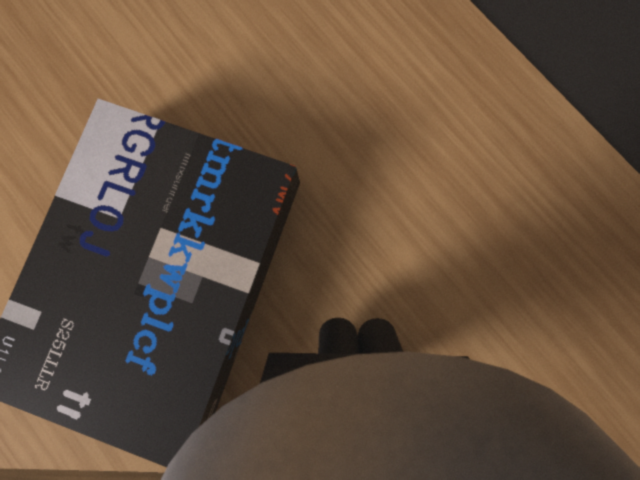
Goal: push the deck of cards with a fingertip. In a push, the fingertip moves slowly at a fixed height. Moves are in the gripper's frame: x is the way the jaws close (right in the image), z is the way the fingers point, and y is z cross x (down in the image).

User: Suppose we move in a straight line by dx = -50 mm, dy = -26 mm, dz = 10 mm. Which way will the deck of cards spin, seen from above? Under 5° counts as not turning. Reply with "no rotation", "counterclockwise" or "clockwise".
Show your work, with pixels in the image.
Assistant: The push goes from [356, 345] to [199, 253].
In the image, it goes mostly left.
The center of mass is at [152, 274]. Projected to the push's height, it's at [158, 274].
The push's line passes above the center of mass.
Pushing left, above the center of mass, turns it counterclockwise.
Answer: counterclockwise
